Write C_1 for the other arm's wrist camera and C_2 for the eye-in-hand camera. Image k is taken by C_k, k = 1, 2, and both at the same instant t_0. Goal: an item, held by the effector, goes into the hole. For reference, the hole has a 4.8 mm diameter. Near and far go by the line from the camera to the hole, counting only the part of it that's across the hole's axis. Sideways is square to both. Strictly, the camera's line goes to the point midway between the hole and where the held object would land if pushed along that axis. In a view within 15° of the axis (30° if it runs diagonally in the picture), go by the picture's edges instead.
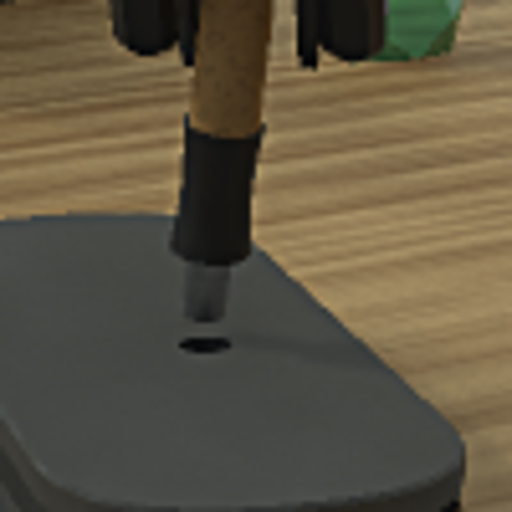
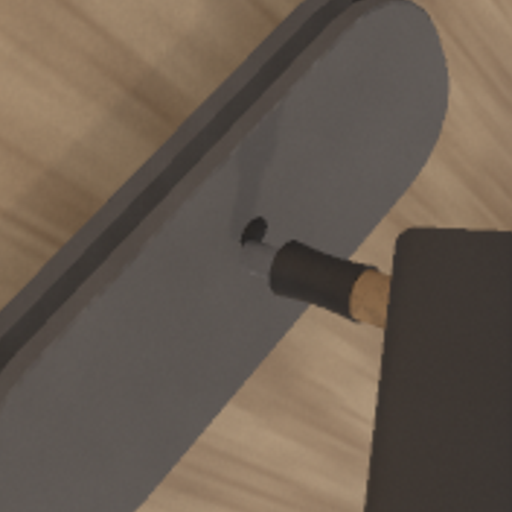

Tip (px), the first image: (202, 313)
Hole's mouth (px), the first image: (205, 344)
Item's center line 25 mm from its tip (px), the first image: (232, 56)
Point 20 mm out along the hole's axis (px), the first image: (206, 128)
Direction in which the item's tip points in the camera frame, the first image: [-0.12, 0.91, 0.40]
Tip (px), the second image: (248, 254)
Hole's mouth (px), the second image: (254, 233)
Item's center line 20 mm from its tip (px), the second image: (374, 297)
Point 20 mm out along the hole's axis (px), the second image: (367, 299)
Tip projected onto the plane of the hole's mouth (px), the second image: (237, 248)
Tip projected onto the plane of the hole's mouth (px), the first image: (202, 334)
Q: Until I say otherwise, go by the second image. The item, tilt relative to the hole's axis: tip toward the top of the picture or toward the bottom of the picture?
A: Down
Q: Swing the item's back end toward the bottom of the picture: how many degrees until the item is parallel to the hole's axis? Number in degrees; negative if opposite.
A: 10
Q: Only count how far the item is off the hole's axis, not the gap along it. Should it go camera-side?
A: No.
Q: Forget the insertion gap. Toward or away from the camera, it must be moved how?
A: Away from the camera
